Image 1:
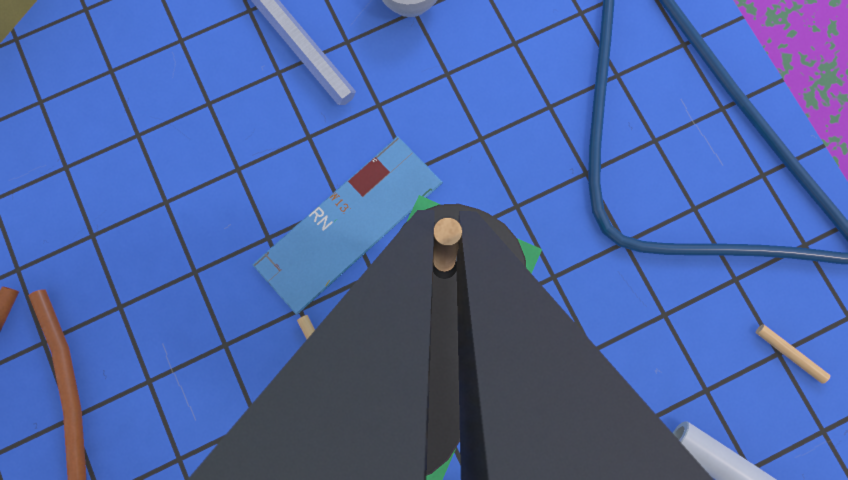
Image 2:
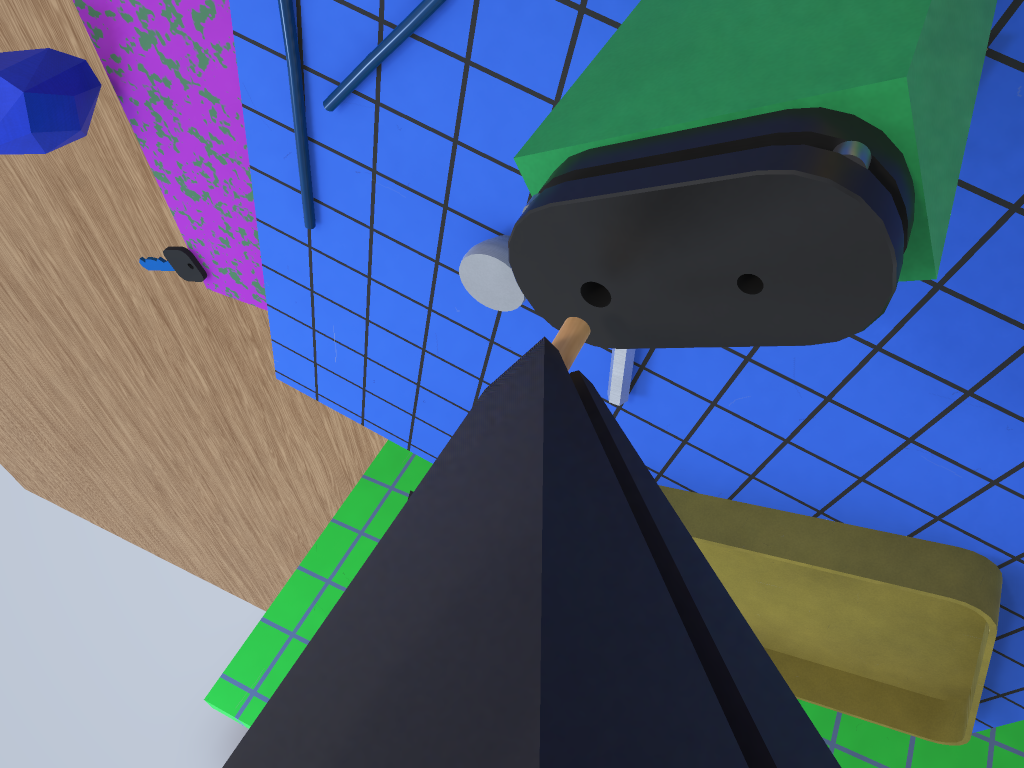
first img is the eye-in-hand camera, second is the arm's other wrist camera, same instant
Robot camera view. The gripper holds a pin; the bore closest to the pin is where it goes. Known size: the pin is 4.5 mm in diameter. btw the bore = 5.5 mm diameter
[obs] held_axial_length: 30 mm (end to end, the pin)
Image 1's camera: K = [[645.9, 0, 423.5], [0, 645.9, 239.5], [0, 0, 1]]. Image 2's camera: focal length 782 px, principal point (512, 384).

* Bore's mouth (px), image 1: (444, 266)
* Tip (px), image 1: (444, 260)
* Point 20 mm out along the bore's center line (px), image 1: (446, 250)
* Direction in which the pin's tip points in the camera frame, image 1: [0.01, 0.19, 0.98]
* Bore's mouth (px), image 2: (595, 294)
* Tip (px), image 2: (577, 327)
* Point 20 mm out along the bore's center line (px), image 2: (545, 379)
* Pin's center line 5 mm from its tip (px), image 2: (565, 348)
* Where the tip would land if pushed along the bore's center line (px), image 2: (596, 295)
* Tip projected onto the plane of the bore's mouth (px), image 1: (443, 266)
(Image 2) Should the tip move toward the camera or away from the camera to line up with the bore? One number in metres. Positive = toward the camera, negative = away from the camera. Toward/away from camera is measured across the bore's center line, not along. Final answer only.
0.0001
